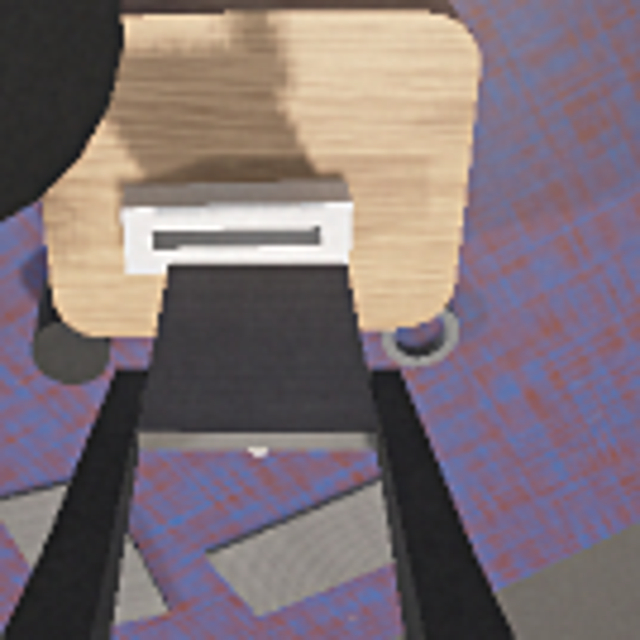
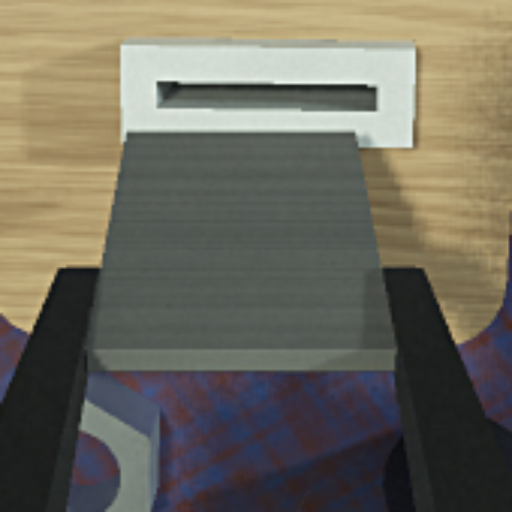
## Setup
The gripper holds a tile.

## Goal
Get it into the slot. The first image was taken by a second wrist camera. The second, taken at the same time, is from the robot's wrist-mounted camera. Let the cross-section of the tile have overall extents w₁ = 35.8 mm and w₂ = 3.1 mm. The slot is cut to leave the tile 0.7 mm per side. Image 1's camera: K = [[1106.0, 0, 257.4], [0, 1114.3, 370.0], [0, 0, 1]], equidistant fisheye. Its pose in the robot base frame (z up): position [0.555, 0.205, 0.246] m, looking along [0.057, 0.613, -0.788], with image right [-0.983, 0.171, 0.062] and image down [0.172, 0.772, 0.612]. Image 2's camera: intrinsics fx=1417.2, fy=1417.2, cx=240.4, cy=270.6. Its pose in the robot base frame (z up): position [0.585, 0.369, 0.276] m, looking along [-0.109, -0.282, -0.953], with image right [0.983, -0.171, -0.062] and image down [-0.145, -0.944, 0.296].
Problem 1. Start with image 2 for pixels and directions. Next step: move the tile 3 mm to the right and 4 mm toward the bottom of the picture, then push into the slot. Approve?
Not yet. That move goes the wrong way. Tilt the tile's rear end 3° to the left and 10° toward the top of the picture, pivoting on its tip. Move the tile 3 mm to the right and 4 mm toward the top of the picture. Then slide it straight in.
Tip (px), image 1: [257, 268]
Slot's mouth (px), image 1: [237, 238]
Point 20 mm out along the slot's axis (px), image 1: [242, 289]
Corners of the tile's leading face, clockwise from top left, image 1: [168, 261], [346, 261], [346, 275], [169, 275]
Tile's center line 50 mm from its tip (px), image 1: [257, 387]
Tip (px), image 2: [240, 140]
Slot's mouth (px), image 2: [266, 96]
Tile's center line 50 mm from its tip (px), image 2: [240, 292]
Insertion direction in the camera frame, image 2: [0.06, -0.30, 0.95]
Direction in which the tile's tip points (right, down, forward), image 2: [0.00, -0.46, 0.89]
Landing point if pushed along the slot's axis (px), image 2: [247, 118]
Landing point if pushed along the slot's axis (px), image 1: [252, 223]
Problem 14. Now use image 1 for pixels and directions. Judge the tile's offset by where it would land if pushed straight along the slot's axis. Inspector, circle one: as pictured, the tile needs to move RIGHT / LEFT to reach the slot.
Left
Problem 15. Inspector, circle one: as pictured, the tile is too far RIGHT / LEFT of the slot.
Right
